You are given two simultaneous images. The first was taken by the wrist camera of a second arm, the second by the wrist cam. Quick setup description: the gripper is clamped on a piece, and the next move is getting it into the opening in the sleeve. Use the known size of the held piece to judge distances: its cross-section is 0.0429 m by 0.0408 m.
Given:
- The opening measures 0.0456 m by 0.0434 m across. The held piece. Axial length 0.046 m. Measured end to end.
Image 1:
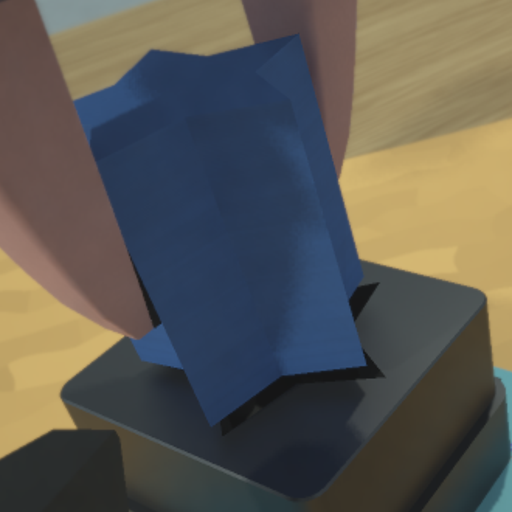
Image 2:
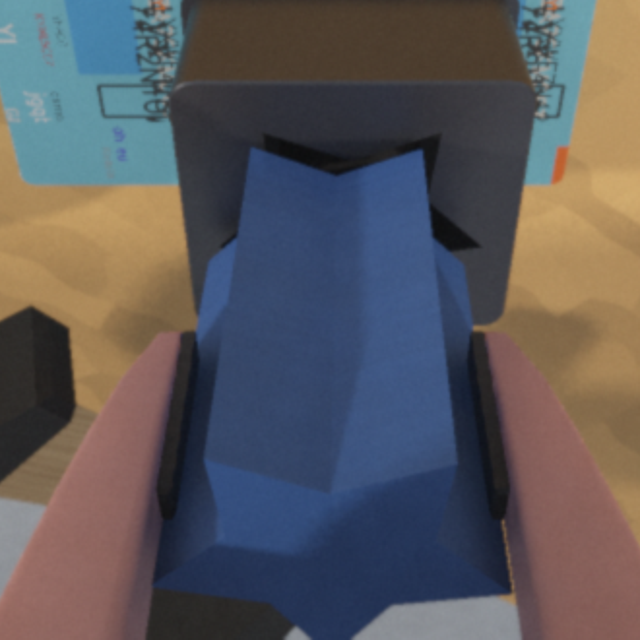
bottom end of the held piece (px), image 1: (264, 337)
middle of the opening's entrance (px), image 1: (276, 341)
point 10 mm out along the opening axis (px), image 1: (263, 297)
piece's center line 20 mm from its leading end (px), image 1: (227, 240)
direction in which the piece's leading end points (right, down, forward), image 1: [0.18, 0.76, 0.62]
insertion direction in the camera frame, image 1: [0.13, 0.76, 0.64]
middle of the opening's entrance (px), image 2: (351, 217)
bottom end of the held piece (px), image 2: (336, 233)
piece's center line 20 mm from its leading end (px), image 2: (334, 347)
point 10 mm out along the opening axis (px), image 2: (352, 270)
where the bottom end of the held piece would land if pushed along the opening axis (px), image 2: (336, 218)
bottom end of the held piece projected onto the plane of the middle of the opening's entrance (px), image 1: (268, 350)

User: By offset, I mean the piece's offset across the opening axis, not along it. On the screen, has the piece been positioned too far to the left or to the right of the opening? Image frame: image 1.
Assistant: It has been positioned too far to the left.

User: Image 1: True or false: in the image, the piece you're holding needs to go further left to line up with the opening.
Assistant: False

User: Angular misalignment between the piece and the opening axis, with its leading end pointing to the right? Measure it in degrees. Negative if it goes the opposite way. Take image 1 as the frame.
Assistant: 2.6

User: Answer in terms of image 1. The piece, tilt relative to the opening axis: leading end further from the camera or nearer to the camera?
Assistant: nearer

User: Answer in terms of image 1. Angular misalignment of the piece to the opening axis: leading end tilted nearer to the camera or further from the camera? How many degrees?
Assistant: nearer, 1.6°
